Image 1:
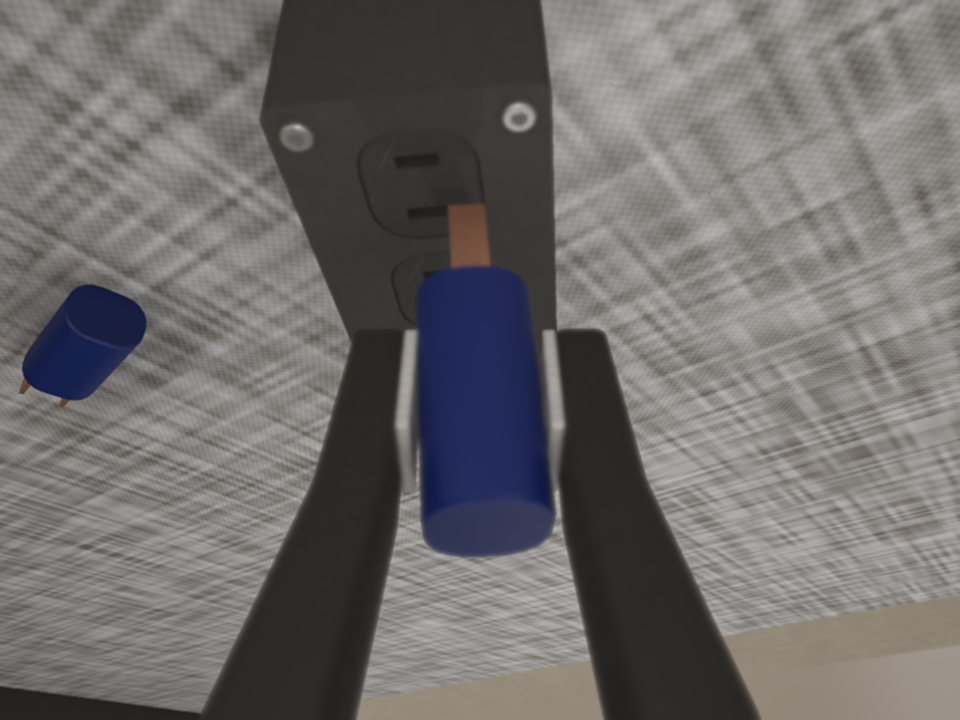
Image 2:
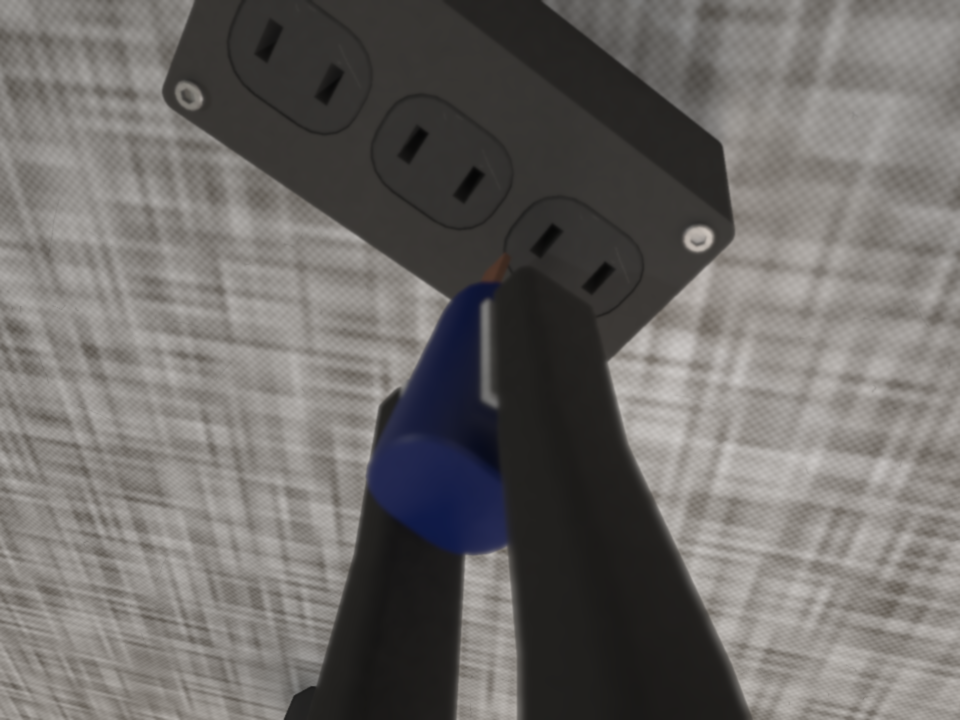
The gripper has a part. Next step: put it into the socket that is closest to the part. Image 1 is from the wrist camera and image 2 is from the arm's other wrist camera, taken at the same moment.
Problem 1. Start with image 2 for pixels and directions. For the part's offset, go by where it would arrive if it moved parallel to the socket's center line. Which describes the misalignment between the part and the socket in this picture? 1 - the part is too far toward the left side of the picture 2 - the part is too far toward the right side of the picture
1

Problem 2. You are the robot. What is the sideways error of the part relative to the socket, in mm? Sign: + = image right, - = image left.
-7.8 mm

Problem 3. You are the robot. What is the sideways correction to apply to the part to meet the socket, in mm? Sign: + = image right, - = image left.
+7.8 mm

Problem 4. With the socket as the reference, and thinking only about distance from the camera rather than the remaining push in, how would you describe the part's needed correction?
Closer to the camera

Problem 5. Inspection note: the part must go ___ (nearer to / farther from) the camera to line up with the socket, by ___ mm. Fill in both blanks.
Nearer to, 4.6 mm

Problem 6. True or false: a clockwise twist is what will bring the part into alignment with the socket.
False

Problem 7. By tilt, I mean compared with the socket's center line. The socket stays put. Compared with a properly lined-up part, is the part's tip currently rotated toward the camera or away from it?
The tip is rotated 2° toward the camera.

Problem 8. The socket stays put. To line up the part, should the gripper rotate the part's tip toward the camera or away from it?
Rotate the tip 2° away from the camera.
